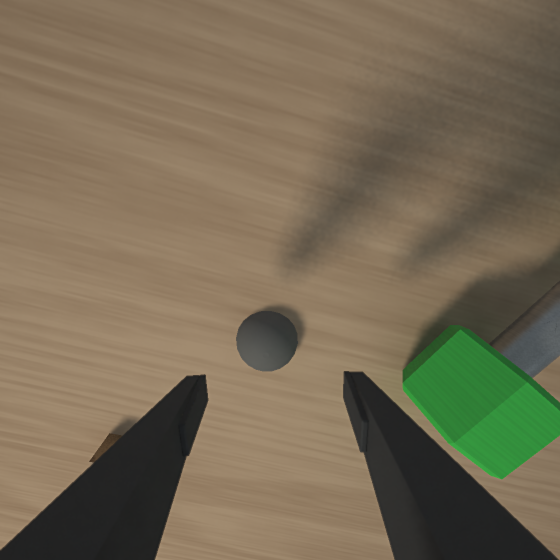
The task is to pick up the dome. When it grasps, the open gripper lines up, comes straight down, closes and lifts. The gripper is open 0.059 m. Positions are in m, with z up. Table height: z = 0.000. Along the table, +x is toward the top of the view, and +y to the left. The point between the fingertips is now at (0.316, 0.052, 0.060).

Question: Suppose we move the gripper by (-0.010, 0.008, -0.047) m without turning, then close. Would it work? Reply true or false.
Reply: false

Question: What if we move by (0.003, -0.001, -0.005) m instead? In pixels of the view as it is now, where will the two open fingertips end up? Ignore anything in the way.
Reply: (211, 373) and (342, 370)

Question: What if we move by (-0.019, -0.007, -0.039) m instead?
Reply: (236, 372) and (338, 370)

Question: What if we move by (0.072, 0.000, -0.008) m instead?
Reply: (199, 215) and (349, 212)

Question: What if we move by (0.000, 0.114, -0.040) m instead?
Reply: (22, 343) and (126, 340)

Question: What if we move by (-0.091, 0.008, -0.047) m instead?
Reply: (220, 460) and (308, 458)

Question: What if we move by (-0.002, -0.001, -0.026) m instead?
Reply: (222, 359) and (334, 356)
